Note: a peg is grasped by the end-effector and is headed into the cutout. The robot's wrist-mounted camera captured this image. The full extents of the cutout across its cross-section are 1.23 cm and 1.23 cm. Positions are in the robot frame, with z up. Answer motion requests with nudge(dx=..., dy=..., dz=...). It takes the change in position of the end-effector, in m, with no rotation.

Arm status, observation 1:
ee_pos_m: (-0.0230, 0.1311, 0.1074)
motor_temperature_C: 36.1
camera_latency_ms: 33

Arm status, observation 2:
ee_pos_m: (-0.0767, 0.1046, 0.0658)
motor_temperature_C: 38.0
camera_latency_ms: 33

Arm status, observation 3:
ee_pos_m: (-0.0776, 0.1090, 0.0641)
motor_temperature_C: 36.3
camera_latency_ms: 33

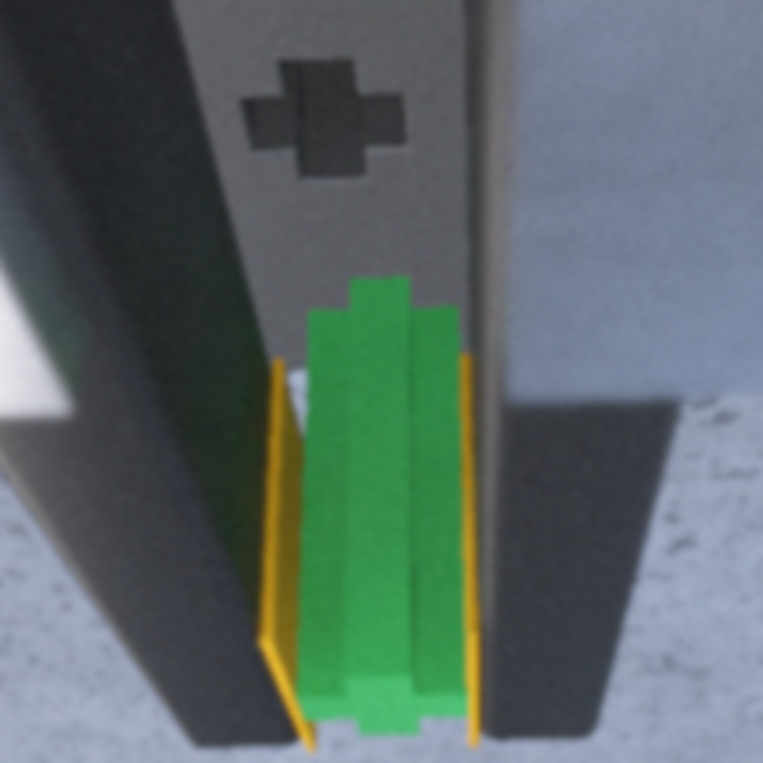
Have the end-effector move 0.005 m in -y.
nudge(dx=0.0000, dy=-0.0050, dz=0.0000)

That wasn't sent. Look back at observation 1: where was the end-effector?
(-0.0230, 0.1311, 0.1074)

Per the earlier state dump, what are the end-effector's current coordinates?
(-0.0776, 0.1090, 0.0641)
